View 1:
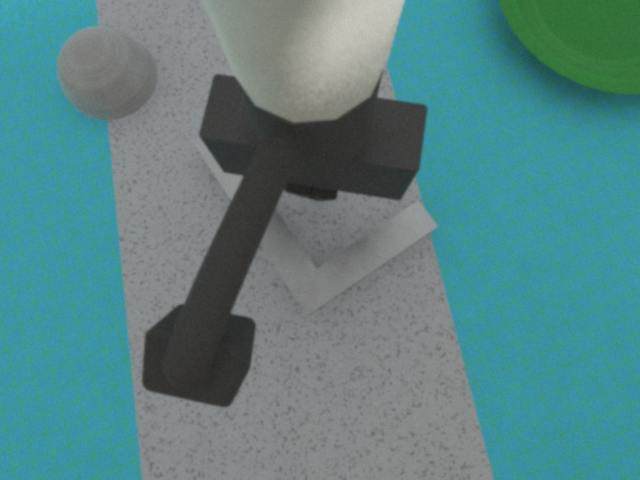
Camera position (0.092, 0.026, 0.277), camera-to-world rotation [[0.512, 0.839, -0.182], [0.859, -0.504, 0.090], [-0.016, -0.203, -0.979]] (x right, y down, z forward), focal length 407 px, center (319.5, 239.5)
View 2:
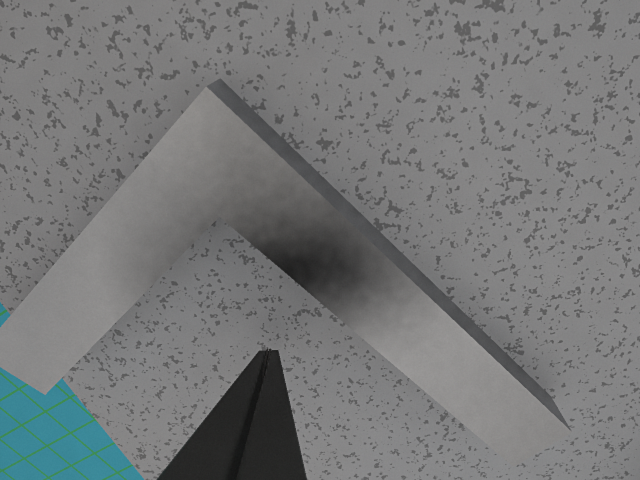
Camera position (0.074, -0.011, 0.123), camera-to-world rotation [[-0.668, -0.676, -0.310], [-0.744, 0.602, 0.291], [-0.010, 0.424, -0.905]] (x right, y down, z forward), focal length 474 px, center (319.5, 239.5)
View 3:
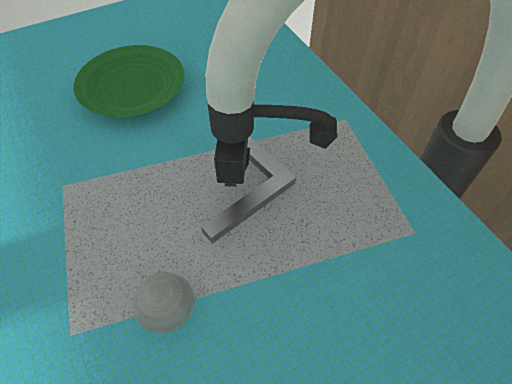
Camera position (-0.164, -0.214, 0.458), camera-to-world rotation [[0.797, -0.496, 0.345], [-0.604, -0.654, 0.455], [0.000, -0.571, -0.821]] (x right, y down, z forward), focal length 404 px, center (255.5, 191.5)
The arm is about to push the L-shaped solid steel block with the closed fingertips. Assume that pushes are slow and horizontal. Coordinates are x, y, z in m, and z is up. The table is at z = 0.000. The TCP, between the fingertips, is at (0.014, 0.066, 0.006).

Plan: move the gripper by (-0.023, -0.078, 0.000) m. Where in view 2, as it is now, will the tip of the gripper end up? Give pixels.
(529, 260)

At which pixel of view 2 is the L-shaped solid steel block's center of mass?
(284, 289)

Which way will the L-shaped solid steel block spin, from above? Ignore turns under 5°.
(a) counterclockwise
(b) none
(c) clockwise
a
